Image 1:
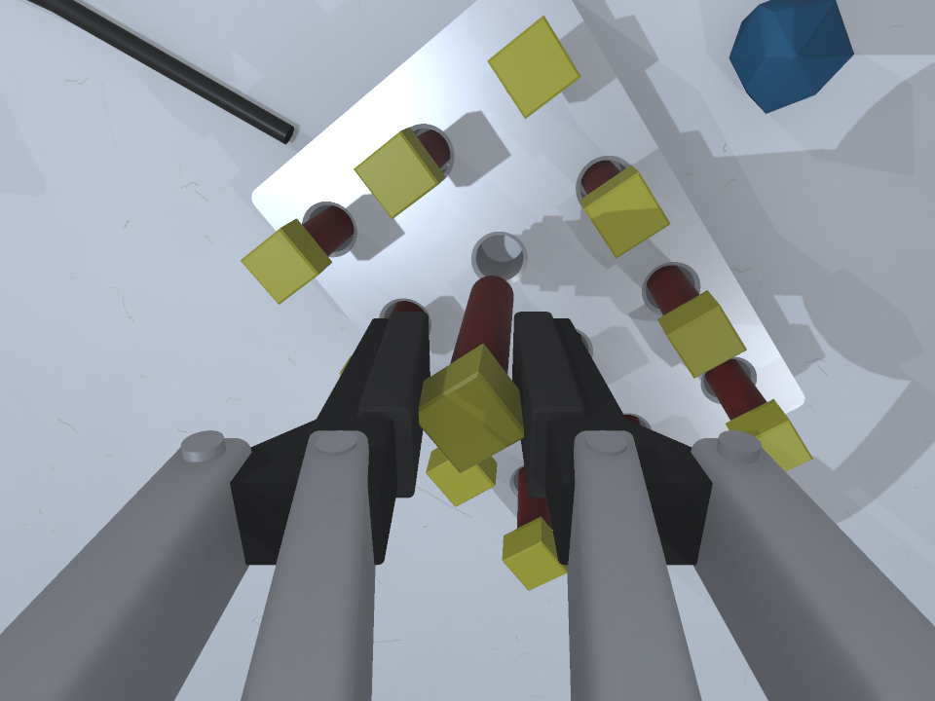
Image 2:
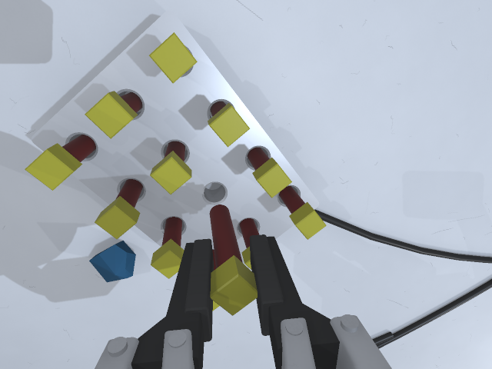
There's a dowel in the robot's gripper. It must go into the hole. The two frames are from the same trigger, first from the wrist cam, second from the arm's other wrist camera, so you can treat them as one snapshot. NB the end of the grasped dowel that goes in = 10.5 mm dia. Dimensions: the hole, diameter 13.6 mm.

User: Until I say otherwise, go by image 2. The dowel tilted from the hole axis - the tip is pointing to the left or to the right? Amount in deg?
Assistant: 0°
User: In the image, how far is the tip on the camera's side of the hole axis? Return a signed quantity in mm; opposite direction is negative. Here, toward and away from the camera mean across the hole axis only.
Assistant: 1
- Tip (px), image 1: [491, 296]
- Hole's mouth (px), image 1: [499, 259]
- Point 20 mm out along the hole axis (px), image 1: [495, 281]
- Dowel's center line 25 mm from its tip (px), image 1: [484, 337]
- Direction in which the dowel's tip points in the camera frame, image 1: [0.09, -0.41, 0.91]
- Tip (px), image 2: [219, 213]
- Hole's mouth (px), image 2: [214, 193]
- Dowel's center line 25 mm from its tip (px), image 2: [224, 239]
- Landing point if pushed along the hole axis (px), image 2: [215, 191]
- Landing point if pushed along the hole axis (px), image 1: [497, 263]
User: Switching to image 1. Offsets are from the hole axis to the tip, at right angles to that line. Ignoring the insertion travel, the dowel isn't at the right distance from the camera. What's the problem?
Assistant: It's too far from the camera.
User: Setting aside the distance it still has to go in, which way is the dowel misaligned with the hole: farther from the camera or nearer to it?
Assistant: Farther
